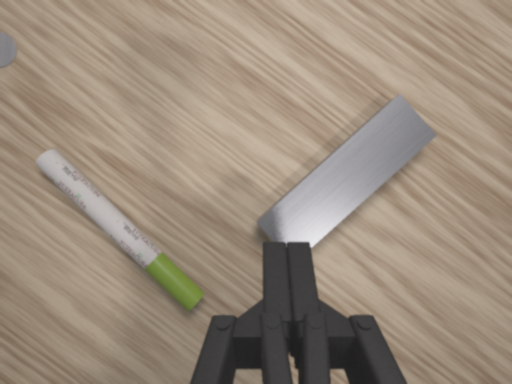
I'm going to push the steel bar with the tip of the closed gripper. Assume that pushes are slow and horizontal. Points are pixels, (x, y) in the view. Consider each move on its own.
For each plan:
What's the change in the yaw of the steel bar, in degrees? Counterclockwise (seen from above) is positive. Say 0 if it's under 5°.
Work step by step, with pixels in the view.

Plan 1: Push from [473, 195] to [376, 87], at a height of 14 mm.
Center of mass: [342, 179]
Looking along the push, its line passes 55 mm right of the center of mass.
Pushing on the right turns it counterclockwise.
Answer: 42

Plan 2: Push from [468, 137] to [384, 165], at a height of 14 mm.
Center of mass: [342, 179]
The line of the push goes through the center of mass.
The fingertip meets that side 66° from head-on, so it slides along it, and the force ends up right of the center of mass.
That turns it counterclockwise.
Answer: 17

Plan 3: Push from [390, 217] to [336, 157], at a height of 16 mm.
Center of mass: [342, 179]
Looking along the push, its line passes 5 mm right of the center of mass.
Pushing on the right turns it counterclockwise.
Answer: 29
